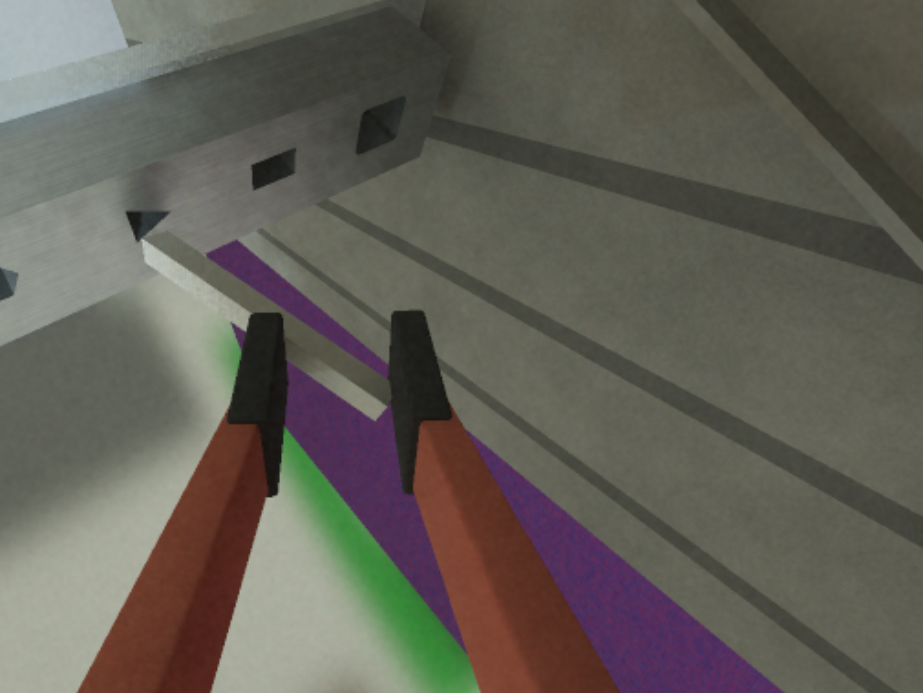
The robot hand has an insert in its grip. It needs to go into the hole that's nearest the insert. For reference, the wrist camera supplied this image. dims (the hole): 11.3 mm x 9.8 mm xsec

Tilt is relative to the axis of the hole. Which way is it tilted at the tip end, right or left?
left
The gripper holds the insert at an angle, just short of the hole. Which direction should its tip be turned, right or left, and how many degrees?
Right, 21.3 degrees
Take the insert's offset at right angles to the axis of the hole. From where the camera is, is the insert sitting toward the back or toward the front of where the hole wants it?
back
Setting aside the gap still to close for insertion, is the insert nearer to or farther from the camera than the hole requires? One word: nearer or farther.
farther
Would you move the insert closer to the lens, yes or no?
Yes
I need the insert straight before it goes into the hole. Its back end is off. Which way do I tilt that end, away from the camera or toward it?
Toward the camera.
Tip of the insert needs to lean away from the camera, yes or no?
Yes
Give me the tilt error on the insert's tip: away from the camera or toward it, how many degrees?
Toward the camera, 10.0°
